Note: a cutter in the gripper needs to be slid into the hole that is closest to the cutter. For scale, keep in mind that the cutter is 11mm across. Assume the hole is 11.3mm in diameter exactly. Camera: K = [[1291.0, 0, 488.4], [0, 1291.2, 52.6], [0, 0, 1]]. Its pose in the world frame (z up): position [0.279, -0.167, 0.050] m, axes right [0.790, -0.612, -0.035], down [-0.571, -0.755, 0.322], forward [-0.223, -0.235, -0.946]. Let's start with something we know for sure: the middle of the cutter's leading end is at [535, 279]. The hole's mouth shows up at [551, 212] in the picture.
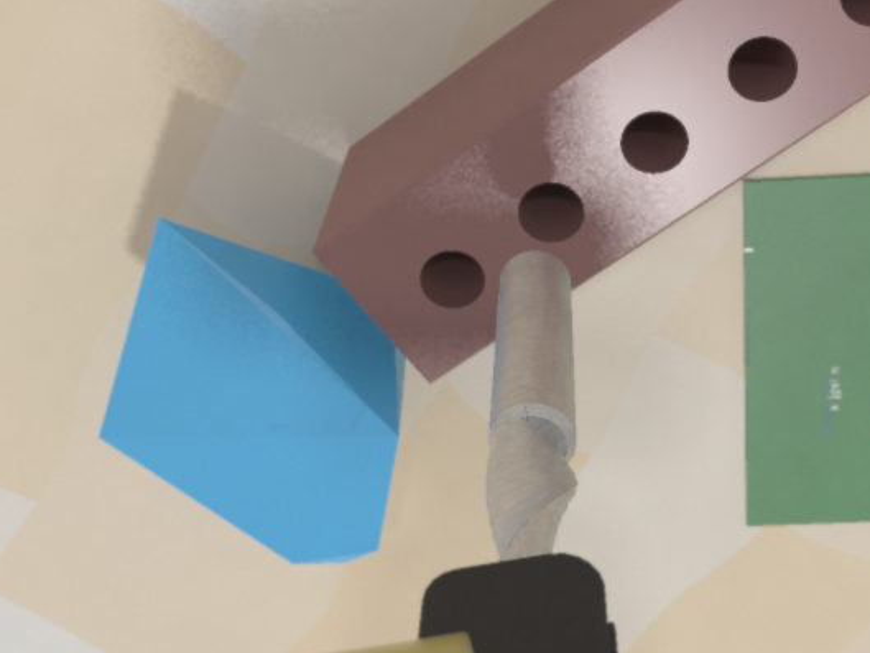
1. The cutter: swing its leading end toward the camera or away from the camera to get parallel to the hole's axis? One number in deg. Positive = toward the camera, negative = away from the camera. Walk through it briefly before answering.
Leading end at [535, 279]
50 mm back along its center line: [531, 486]
If it were straight, that would be at [535, 486]
The difference has a component of 0.3 px away from the camera
At about 7.13 px/mm, that's 0.3 / 7.13 = 0.0 mm
Its back end leans asin(0.0 / 50) = 0° that way
Answer: 0

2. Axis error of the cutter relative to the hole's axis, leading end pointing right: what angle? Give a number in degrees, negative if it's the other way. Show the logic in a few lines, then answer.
Leading end at [535, 279]
50 mm back along its center line: [531, 486]
If it were straight, that would be at [535, 486]
The difference has a component of 3.3 px left
At about 8.51 px/mm, that's 3.3 / 8.51 = 0.4 mm
Its back end leans asin(0.4 / 50) = 0° that way
Answer: 0

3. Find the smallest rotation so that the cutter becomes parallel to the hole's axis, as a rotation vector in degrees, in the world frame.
[0, 0, 0]

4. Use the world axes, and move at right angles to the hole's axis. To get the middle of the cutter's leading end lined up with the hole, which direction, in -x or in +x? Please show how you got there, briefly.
Move right ≈ 2.7 mm, along [0.81, -0.59, 0.00]
Move away from the camera ≈ -1.1 mm, along [-0.59, -0.81, 0.00]
x: 2.7 × 0.81 + -1.1 × -0.59 = 2.8 mm
Answer: +x

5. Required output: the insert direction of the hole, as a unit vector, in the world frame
[0.00, 0.00, -1.00]

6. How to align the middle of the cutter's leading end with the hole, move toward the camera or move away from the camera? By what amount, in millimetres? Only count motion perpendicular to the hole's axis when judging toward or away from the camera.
toward, 1.1 mm

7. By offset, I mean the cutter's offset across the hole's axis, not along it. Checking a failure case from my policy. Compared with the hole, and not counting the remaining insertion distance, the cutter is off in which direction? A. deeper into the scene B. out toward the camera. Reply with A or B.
A

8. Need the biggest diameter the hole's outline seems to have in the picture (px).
67 px

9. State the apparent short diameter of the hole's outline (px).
60 px

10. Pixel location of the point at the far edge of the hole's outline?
[551, 242]

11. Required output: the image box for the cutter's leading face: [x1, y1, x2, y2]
[507, 253, 563, 304]

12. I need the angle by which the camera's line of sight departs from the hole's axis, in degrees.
26 degrees

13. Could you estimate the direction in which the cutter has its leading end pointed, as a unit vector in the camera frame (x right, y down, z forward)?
[0.04, -0.32, 0.95]

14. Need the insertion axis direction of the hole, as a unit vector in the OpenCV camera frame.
[0.03, -0.32, 0.95]

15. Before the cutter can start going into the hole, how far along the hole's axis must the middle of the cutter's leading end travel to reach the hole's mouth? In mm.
21.1 mm

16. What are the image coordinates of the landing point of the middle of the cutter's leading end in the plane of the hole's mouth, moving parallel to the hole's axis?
[535, 218]

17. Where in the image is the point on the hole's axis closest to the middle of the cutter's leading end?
[552, 272]

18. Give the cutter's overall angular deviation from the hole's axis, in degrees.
0 degrees
